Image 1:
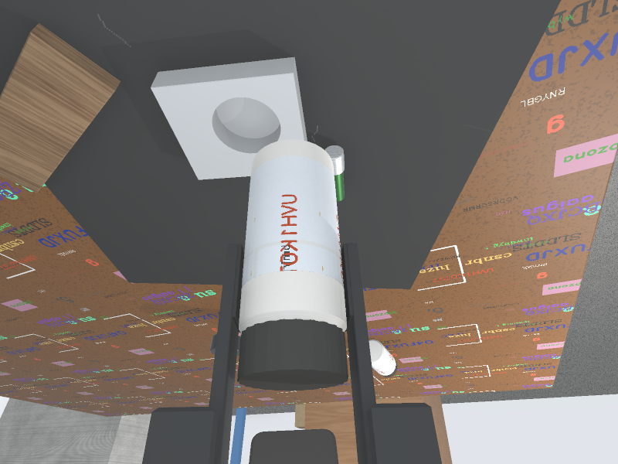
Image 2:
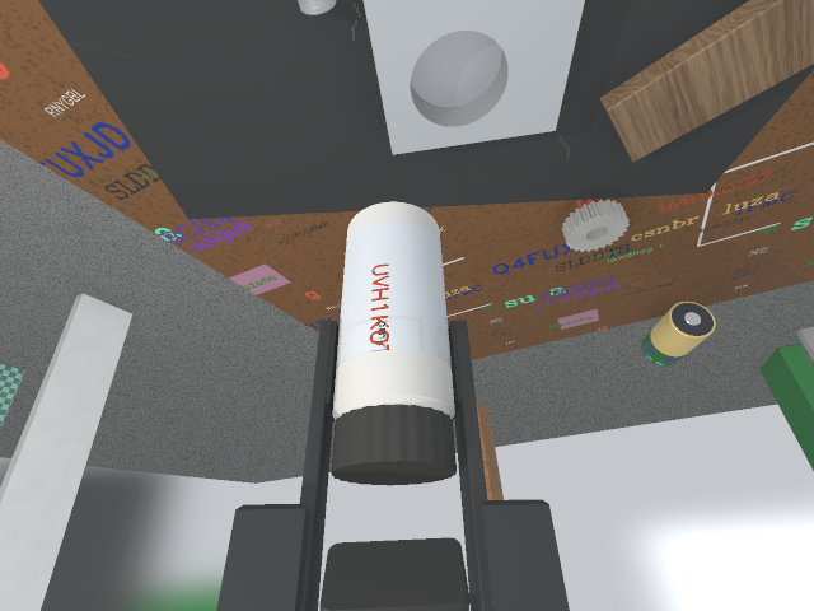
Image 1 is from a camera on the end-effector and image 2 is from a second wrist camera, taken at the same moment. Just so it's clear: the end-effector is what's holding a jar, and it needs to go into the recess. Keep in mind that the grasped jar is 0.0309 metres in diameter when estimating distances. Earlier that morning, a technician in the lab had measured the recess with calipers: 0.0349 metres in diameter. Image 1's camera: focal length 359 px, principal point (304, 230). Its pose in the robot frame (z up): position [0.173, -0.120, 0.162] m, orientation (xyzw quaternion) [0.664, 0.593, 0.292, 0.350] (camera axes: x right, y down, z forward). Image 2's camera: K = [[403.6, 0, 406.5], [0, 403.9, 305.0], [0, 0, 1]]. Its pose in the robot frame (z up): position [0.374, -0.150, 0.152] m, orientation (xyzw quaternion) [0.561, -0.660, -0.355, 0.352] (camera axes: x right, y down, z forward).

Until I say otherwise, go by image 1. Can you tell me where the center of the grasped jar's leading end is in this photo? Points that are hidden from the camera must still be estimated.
(292, 166)

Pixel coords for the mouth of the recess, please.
(246, 127)

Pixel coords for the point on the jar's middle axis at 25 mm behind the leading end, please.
(292, 220)

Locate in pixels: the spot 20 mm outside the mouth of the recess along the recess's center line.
(241, 154)

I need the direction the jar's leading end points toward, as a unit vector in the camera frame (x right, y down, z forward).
[-0.02, -0.84, 0.54]

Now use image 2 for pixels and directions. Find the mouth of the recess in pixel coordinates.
(458, 83)

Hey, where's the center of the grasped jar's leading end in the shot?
(393, 232)

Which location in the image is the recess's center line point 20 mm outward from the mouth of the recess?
(466, 119)

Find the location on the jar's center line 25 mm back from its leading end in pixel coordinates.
(393, 293)

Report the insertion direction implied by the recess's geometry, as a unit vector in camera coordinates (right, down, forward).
[-0.07, -0.86, 0.50]

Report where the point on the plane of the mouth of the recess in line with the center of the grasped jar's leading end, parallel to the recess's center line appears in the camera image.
(387, 137)

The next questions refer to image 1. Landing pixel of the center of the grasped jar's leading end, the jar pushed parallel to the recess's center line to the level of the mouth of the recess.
(297, 91)

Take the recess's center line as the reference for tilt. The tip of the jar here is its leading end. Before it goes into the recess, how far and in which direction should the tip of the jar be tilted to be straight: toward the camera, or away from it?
2.4° away from the camera

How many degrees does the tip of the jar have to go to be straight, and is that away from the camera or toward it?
2.4°, away from the camera

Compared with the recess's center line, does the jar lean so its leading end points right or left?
left

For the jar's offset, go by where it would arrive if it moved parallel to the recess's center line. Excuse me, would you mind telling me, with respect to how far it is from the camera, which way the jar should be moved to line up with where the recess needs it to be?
Farther from the camera

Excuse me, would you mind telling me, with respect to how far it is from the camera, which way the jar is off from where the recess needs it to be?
Too near the camera
